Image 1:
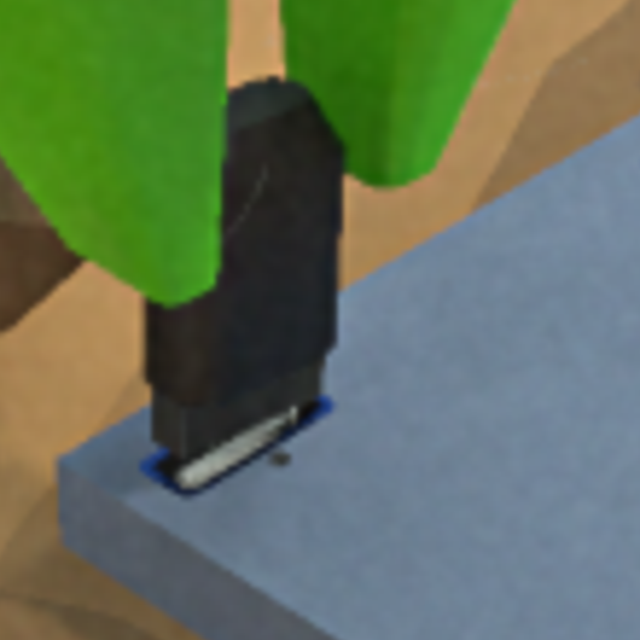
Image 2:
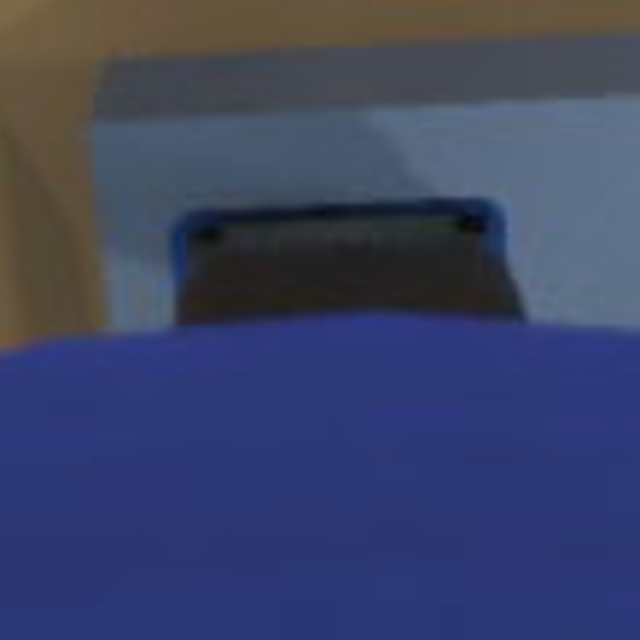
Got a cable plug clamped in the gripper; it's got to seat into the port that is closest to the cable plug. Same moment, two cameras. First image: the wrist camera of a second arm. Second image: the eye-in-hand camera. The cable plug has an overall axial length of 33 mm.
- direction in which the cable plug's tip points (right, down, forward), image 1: [-0.01, 0.84, 0.54]
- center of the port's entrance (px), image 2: (339, 258)
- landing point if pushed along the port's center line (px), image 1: (238, 435)
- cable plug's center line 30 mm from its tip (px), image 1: (246, 137)
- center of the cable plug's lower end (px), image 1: (238, 418)
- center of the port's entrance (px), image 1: (238, 436)
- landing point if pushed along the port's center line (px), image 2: (339, 258)
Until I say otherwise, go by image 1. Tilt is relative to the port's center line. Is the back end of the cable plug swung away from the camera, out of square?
Yes
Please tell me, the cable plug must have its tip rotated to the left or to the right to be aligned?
To the right.
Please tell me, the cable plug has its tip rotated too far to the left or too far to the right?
Too far to the left.
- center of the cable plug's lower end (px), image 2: (338, 273)
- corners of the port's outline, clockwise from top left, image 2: (184, 227), (488, 211), (491, 289), (192, 304)
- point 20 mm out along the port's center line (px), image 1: (235, 262)
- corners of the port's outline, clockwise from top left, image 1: (147, 467), (287, 382), (327, 405), (187, 491)
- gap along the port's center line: 2.1 mm
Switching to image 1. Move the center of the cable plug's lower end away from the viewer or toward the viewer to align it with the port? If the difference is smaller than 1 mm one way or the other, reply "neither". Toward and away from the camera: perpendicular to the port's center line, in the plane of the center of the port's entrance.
neither
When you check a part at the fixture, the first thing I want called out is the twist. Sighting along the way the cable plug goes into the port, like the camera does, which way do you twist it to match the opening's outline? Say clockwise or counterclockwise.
counterclockwise
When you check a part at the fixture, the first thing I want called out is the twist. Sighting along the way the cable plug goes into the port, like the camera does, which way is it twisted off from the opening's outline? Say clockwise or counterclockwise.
clockwise
